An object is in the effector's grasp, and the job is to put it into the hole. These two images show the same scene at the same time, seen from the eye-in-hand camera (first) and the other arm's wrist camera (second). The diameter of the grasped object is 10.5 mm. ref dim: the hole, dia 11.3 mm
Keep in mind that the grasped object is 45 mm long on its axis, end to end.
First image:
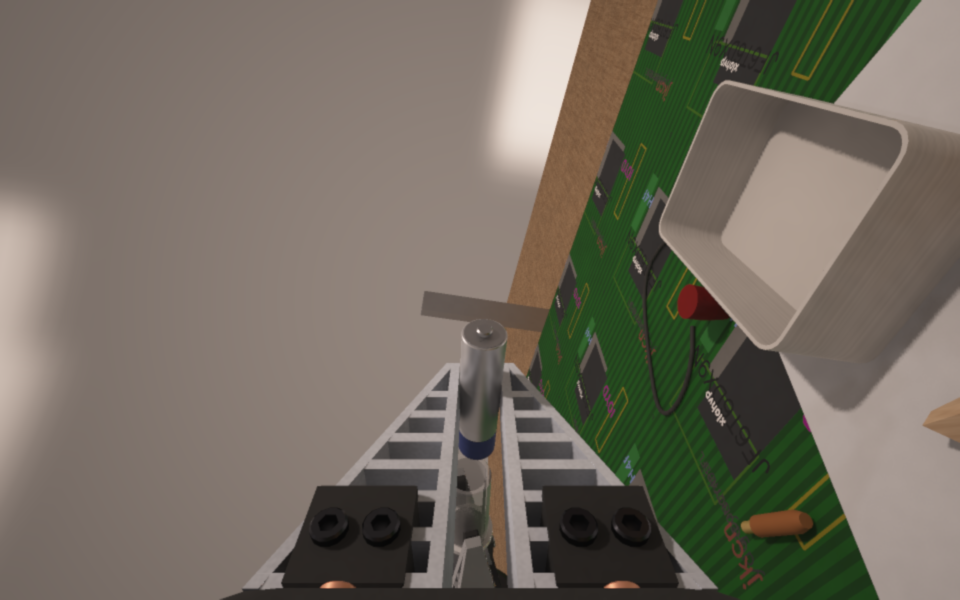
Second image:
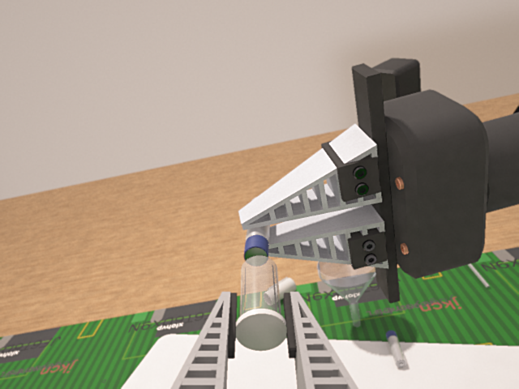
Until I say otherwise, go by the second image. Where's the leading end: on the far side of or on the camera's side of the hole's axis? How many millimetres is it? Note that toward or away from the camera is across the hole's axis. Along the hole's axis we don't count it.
Far side, 3 mm
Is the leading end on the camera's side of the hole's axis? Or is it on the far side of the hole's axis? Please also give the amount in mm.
Far side, 3 mm
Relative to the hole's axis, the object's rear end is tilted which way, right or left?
Right
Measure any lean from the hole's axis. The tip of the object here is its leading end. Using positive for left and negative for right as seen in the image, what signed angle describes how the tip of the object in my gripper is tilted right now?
4°
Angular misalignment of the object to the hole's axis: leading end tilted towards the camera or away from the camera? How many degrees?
Towards, 1°
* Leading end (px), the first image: (476, 444)
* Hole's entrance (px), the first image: (468, 473)
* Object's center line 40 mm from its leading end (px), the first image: (483, 345)
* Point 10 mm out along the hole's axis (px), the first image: (468, 453)
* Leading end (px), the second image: (256, 256)
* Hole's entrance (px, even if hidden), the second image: (259, 269)
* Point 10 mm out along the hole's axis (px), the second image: (258, 254)
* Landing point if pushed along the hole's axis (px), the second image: (256, 274)
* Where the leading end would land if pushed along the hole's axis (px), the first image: (475, 468)
